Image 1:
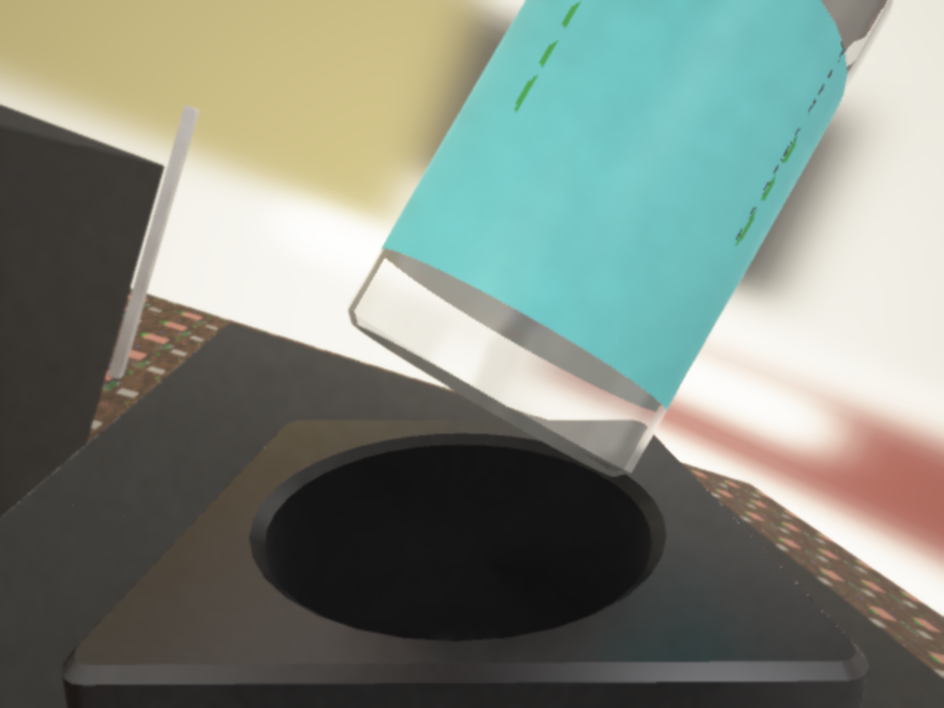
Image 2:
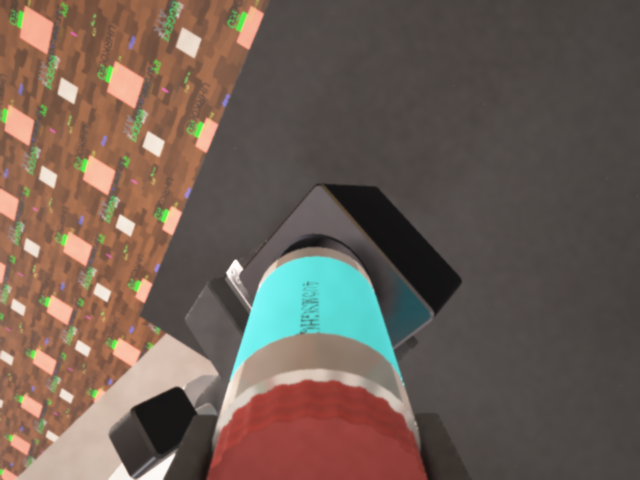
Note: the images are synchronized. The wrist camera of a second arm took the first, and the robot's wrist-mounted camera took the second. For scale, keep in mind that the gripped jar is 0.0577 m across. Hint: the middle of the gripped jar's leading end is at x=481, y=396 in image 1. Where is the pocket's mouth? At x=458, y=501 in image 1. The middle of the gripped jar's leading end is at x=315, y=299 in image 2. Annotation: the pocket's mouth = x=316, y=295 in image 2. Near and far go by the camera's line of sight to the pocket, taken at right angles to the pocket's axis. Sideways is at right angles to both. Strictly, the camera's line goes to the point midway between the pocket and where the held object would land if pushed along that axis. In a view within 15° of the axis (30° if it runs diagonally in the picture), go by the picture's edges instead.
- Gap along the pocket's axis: 16.4 mm
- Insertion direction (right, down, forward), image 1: [0.00, 0.98, 0.19]

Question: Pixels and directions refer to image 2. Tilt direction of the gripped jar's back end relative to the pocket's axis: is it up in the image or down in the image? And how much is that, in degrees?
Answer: Down, 25.7°

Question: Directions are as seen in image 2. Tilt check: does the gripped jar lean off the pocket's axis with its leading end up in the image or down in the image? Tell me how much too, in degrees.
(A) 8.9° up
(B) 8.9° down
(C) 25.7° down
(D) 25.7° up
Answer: D
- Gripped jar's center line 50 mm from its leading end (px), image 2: x=316, y=365
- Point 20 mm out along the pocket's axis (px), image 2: x=297, y=304
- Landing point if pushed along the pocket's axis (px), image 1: x=481, y=480
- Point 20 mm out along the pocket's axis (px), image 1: x=458, y=390

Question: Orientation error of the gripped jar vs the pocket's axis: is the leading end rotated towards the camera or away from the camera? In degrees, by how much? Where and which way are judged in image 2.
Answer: Away, 20.6°

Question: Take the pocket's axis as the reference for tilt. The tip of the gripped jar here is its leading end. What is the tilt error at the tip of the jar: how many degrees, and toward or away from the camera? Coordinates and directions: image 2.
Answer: 20.6° away from the camera

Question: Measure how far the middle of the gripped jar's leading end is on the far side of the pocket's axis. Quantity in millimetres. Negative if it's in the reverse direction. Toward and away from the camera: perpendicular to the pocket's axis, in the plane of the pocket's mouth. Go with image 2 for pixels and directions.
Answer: -9.0
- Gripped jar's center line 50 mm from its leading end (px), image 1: x=616, y=161
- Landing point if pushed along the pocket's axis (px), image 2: x=331, y=292

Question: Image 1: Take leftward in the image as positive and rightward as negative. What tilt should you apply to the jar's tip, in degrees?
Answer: -30.0°
